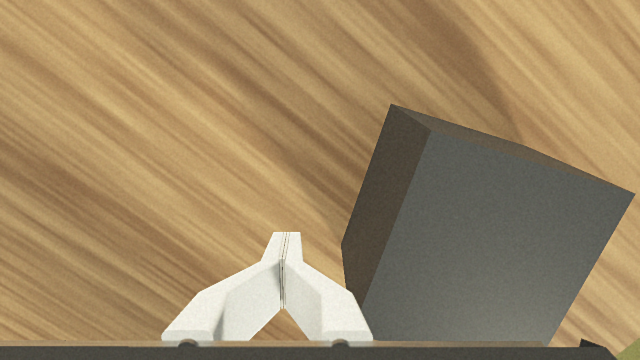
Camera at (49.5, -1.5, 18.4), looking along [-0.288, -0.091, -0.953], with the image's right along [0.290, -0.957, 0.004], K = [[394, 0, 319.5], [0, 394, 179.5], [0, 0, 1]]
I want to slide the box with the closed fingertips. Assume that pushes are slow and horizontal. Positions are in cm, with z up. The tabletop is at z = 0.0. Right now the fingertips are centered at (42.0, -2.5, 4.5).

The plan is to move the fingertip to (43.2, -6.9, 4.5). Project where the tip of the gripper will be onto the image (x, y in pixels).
(403, 257)

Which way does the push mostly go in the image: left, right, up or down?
right

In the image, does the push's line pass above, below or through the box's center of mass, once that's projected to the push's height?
Below it

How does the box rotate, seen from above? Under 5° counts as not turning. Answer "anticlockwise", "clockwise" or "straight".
anticlockwise

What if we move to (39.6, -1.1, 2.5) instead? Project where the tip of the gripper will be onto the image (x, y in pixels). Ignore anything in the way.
(247, 271)

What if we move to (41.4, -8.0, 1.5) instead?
(398, 265)

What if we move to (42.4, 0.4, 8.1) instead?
(188, 277)

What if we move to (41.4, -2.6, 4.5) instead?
(284, 269)
